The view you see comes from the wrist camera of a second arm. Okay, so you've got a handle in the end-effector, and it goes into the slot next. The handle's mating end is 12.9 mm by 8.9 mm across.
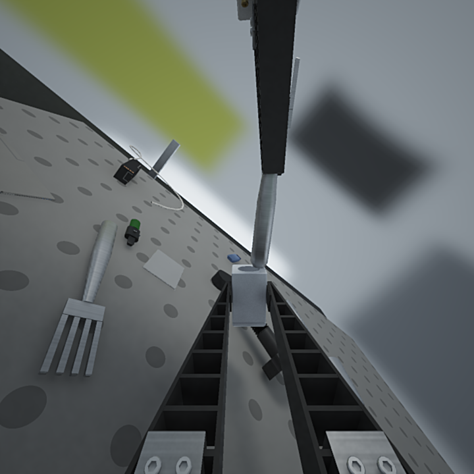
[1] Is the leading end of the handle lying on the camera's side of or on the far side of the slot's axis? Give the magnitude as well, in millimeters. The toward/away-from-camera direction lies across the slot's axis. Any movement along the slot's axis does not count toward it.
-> Unclear from this view: probably between 3.0 mm to the camera's side and 7.0 mm to the far side. A closer look or another angle would help.
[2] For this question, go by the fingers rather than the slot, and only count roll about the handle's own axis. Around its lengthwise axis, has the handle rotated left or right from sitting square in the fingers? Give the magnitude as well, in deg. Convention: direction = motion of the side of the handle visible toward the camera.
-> Right, 0.2 degrees
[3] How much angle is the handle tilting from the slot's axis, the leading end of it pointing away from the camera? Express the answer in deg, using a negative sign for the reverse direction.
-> 1.9
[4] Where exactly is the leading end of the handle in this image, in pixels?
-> [258, 266]
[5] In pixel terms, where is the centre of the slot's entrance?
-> [248, 268]
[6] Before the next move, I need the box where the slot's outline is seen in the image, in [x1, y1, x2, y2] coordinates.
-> [237, 266, 259, 271]
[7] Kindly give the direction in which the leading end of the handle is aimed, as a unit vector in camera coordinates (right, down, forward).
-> [-0.09, 0.97, 0.21]
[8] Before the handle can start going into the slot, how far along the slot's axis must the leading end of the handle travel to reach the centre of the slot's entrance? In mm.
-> 1.2 mm
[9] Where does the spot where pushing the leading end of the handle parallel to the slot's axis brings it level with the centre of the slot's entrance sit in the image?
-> [258, 268]
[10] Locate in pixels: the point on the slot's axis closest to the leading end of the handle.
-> [248, 267]
